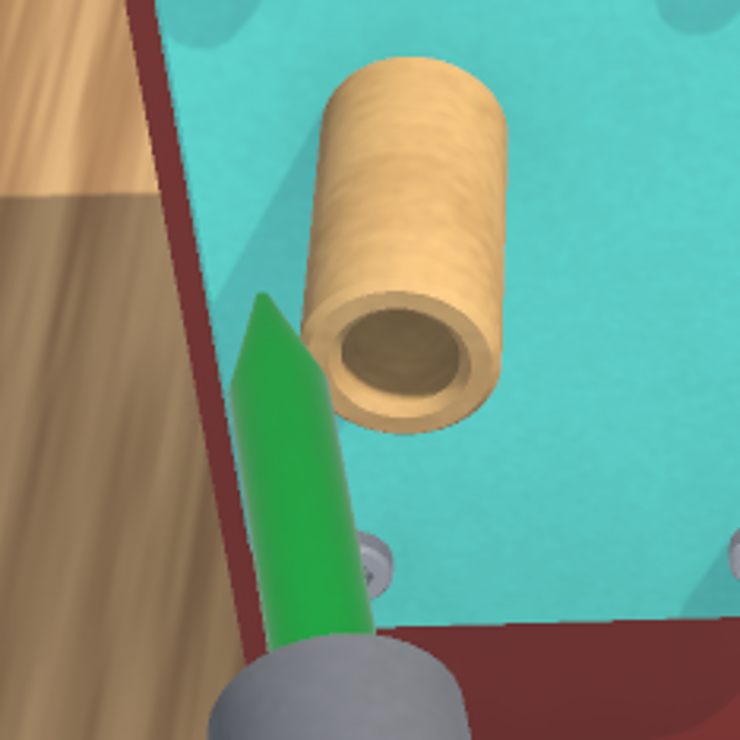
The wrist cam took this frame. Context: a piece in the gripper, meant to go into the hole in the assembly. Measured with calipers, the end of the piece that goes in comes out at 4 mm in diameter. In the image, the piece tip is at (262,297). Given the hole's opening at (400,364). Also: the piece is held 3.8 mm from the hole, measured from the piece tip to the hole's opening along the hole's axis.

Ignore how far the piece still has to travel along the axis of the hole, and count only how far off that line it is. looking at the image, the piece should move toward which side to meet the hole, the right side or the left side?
the right side
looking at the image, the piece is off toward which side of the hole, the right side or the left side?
the left side
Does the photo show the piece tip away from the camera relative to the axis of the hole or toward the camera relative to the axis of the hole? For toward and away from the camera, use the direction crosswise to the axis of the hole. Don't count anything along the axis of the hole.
toward
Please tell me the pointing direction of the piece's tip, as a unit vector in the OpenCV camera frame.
[-0.20, -0.73, 0.66]
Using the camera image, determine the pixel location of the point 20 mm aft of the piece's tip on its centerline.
(321,638)
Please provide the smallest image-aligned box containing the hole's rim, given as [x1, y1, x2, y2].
[340, 317, 459, 409]
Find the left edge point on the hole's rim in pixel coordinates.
(340,357)
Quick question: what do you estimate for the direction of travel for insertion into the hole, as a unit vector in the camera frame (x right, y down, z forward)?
[-0.03, -0.74, 0.68]
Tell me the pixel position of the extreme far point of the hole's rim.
(395,408)
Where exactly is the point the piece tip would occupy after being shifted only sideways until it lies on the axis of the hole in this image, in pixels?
(396,421)
